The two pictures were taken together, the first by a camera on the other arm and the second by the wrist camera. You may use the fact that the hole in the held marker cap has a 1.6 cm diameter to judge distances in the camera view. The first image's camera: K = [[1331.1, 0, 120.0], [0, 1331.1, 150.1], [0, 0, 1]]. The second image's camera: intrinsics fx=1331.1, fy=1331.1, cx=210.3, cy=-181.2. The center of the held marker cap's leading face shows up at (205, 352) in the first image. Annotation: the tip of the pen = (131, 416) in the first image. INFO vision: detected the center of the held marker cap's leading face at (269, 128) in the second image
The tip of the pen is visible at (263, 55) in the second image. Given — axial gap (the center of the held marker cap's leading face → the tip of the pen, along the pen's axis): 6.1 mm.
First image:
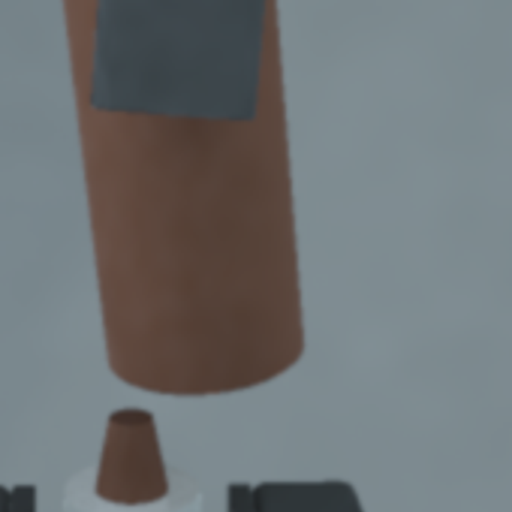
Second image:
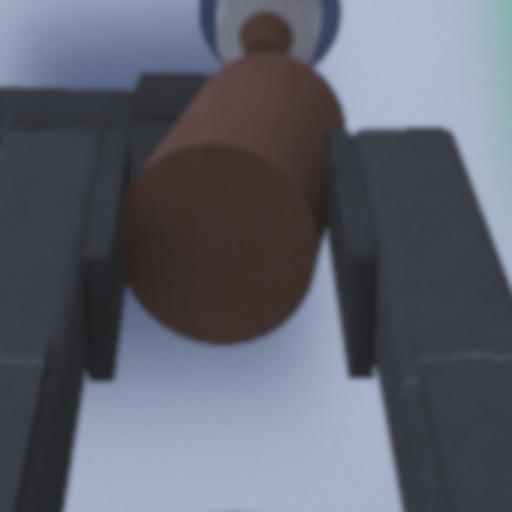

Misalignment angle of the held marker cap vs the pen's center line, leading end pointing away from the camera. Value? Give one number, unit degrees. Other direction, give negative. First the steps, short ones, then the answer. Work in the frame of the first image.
If it were straight, the held marker cap would be seen about 71° from end-on
It's seen about 65° from end-on
Its tail end leans 71 - 65 = 6° toward the camera, so its leading end points away from the camera
So: 6

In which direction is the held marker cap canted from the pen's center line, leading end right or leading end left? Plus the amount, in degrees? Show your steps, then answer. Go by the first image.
Leading end at (205, 352)
20 mm back along its center line: (185, 152)
If it were straight, that would be at (205, 147)
The difference has a component of 20.9 px left
At about 10.83 px/mm, that's 20.9 / 10.83 = 1.9 mm
Its tail end leans asin(1.9 / 20) = 5° that way, so its leading end points right
So: 5° right

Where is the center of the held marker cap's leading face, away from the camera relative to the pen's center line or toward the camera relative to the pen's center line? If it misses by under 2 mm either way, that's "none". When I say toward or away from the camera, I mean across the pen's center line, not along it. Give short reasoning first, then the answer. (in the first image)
The first image: leading end at (205, 352), pen at (131, 416)
The second image: leading end at (269, 128), pen at (263, 55)
Let g be the gap along the axis, d the offset away from the first image's camera, and s the offset to the right in the first image
s ≈ 7.2 mm
In the first image it looks 6.0 mm out along the axis: 0.93 g + 0.38 d - 0.01 s = 6.0
In the second image it looks 1.9 mm across the axis (right is positive): 0.99 d + 0.11 s = 1.9
Solving: g = 6.1 mm, d = 1.1 mm
So: none

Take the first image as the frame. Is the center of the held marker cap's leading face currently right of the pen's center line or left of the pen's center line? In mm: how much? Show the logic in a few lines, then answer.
Leading end at (205, 352), pen at (131, 416)
Gap along the axis ≈ 6.1 mm
Pushed straight on, it lands at (205, 412)
Its miss has a component of 74.8 px right
Scale that way ≈ 10.38 px/mm
Offset = 74.8 / 10.38 = 7.2 mm
So: 7.2 mm right
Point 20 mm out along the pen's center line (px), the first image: (128, 214)
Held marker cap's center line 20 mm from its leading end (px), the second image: (246, 179)
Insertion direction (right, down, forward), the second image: [0.08, -0.14, 0.99]
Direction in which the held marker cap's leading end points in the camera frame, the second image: [0.17, -0.04, 0.99]
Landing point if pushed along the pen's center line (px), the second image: (271, 111)

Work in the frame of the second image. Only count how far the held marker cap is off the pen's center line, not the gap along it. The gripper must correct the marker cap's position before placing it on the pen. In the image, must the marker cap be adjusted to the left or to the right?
To the left
